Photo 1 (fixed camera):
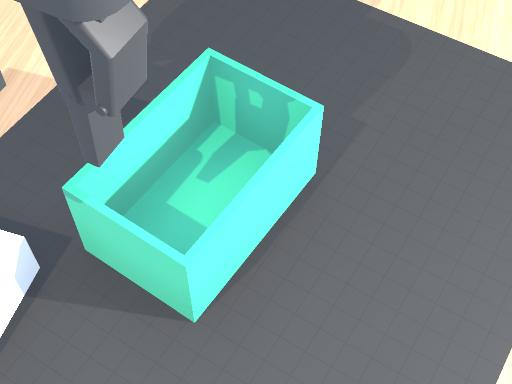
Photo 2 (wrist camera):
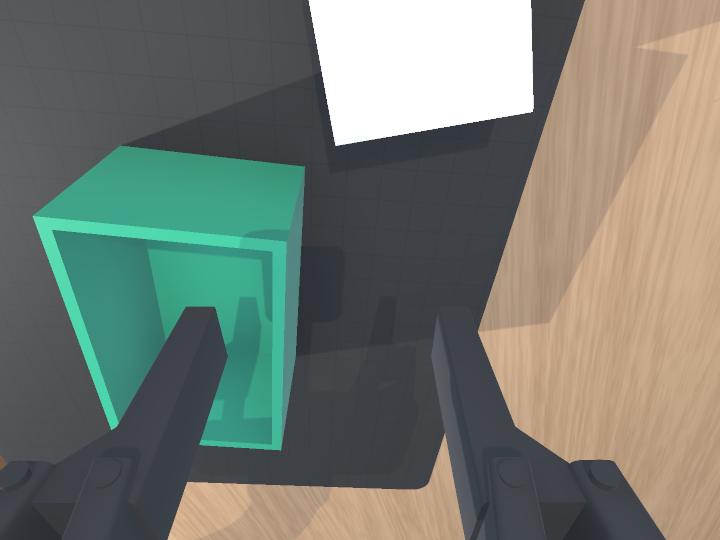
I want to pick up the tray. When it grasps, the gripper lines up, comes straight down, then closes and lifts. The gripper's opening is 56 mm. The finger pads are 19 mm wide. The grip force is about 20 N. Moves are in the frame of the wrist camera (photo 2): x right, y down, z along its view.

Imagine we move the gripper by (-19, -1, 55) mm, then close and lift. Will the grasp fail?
No.

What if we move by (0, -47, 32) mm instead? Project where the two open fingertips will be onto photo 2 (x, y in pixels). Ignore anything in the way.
(252, 181) and (418, 181)

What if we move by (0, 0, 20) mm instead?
(242, 324) and (423, 324)
